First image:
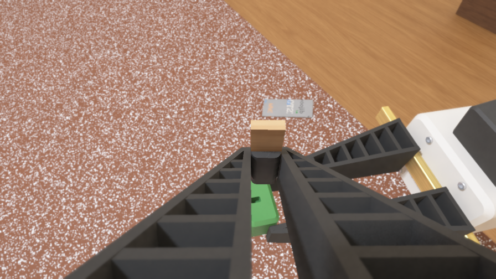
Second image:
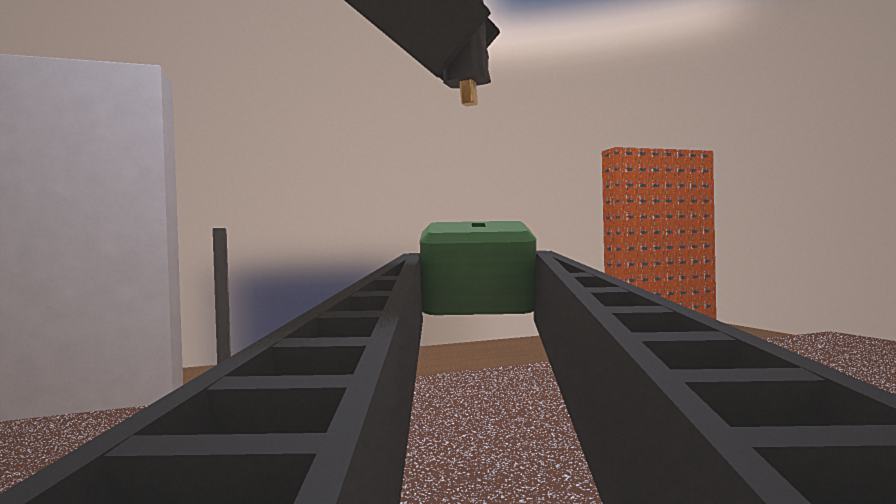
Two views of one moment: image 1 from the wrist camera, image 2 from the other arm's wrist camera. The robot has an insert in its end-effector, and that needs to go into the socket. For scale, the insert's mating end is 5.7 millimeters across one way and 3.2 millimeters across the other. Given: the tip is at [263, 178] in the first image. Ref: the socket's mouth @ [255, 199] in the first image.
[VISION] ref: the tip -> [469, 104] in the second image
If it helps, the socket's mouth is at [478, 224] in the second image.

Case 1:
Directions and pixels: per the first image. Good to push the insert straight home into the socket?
No. Swing the insert's tail end 3 deg right and 7 deg farther from the camera, pivoting on its tip. Twist it 14 deg counterclockwise, as seen from its tail end. Shift the insert 1.4 mm left and 1.4 mm farther from the camera. Then slide it straight in.
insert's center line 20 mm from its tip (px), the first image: [264, 160]
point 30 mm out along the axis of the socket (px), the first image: [261, 174]
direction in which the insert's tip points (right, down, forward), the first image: [0.01, 0.49, 0.87]
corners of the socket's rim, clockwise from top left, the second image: [471, 222], [484, 222], [486, 227], [472, 227]
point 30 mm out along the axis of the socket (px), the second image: [477, 100]
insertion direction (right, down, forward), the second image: [0.02, 0.97, 0.23]
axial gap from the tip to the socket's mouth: 29.1 mm
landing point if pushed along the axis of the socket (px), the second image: [471, 225]
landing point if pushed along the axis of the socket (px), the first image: [257, 202]
